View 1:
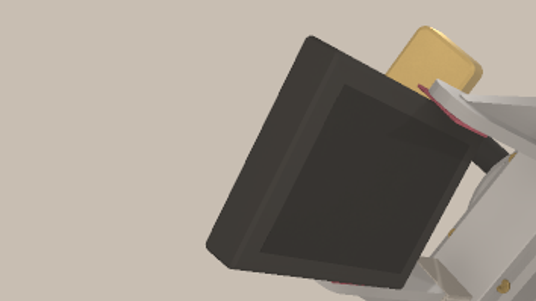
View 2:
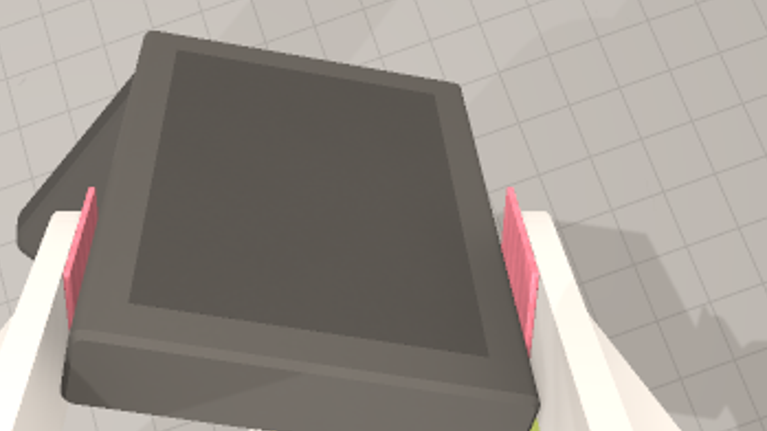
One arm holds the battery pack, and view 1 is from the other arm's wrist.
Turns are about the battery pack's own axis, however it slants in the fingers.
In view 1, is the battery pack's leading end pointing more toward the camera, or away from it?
Toward
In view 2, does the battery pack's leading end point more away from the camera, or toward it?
Away
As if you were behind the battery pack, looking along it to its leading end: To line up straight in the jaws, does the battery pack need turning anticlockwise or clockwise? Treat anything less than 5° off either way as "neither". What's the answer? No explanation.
Anticlockwise
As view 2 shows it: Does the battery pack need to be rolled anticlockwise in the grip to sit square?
Yes
